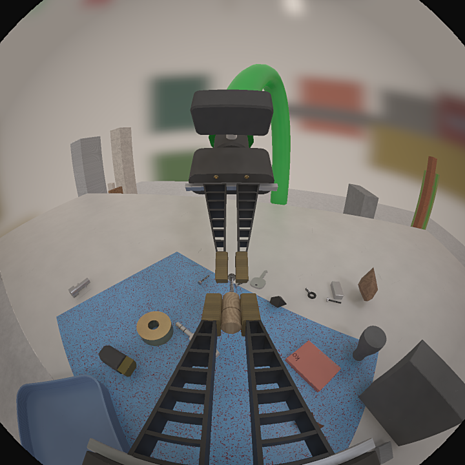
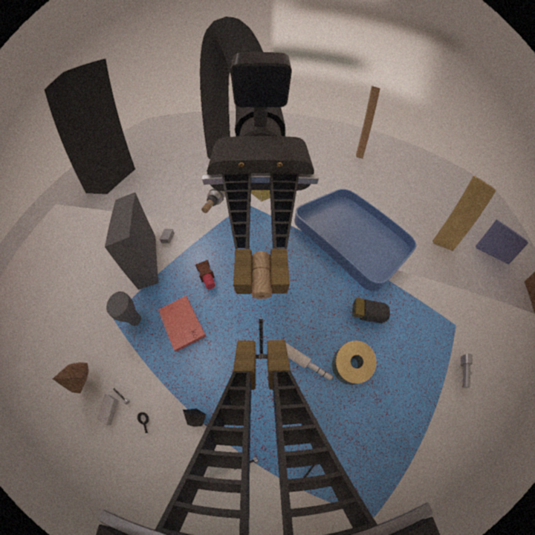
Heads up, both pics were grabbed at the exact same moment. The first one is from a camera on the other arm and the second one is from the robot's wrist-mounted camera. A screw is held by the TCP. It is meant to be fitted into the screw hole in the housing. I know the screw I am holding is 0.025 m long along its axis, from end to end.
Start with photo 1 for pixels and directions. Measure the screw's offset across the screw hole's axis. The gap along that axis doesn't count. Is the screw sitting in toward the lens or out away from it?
out

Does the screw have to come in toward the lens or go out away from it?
in

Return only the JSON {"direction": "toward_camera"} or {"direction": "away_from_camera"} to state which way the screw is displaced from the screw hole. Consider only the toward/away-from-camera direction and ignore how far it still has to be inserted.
{"direction": "away_from_camera"}
